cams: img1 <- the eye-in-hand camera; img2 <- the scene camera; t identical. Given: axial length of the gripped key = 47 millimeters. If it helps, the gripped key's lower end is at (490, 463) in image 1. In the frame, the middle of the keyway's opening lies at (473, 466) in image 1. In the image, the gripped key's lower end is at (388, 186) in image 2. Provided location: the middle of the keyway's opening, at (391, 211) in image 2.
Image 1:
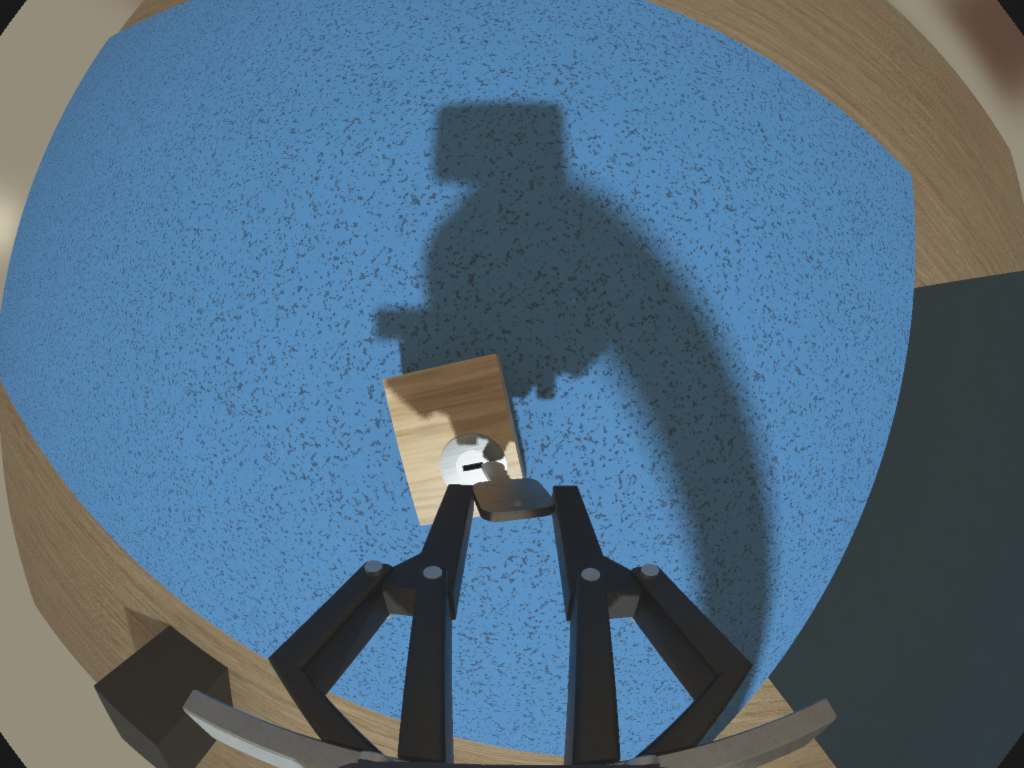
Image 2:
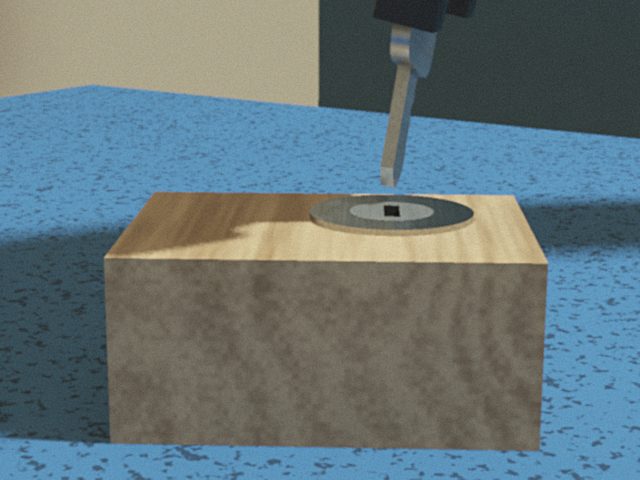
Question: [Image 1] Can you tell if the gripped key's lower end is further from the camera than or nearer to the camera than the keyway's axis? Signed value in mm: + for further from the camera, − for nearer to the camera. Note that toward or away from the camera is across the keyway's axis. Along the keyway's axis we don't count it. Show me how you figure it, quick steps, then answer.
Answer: Image 1: tip at (490, 463), keyway at (473, 466)
Image 2: tip at (388, 186), keyway at (391, 211)
Let g be the gap along the axis, d the offset away from image 1's camera, and s the offset to the right in image 1
s ≈ 6.8 mm
In image 1 it looks -4.1 mm out along the axis: 0.29 g + 0.96 d - 0.07 s = -4.1
In image 2 it looks 4.6 mm out along the axis: 0.98 g - 0.11 d + 0.19 s = 4.6
Solving: g = 2.9 mm, d = -4.6 mm
Final answer: -4.6
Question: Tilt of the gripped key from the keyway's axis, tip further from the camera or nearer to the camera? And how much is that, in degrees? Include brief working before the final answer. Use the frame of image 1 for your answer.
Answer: Tip at (490, 463)
30 mm back along its center line: (508, 493)
If it were straight, that would be at (485, 485)
The difference has a component of 1.0 px further from the camera
At about 2.66 px/mm, that's 1.0 / 2.66 = 0.4 mm
Its back end leans asin(0.4 / 30) = 1° that way, so its tip points nearer to the camera
Final answer: Nearer, 1 deg
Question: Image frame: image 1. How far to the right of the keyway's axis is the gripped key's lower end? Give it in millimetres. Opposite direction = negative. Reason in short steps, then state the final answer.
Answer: Tip at (490, 463), keyway at (473, 466)
Gap along the axis ≈ 2.9 mm
Pushed straight in, it lands at (491, 462)
Its miss has a component of 15.6 px to the right
Scale that way ≈ 2.3 px/mm
Offset = 15.6 / 2.3 = 6.8 mm
Final answer: +6.8
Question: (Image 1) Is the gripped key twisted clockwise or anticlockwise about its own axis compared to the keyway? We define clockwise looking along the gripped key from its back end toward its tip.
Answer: Clockwise
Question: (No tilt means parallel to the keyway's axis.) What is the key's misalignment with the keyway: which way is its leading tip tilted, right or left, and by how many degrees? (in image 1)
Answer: Left, 17 degrees
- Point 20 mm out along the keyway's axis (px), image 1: (467, 480)
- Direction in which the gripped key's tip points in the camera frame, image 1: [-0.26, -0.16, 0.95]
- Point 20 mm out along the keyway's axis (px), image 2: (393, 99)
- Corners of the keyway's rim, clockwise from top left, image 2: (383, 205), (399, 205), (400, 217), (383, 216)
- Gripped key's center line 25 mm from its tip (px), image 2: (411, 52)
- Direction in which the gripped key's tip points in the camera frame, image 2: [-0.17, 0.98, 0.00]
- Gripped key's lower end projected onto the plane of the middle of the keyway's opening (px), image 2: (388, 201)
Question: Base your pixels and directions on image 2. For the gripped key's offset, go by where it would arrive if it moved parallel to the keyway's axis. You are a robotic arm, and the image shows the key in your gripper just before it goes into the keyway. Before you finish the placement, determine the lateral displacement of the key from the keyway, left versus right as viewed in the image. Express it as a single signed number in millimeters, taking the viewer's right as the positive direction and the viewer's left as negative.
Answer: -0.7 mm
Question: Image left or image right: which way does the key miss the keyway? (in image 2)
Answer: Image left
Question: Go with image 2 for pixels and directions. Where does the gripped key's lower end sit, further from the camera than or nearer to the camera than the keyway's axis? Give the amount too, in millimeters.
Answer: Further, 8.2 mm
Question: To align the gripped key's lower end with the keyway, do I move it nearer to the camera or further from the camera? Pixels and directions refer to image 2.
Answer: Nearer
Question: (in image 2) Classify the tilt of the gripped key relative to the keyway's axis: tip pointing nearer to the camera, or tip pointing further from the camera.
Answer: Nearer
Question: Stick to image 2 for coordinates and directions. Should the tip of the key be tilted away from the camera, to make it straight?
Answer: Yes
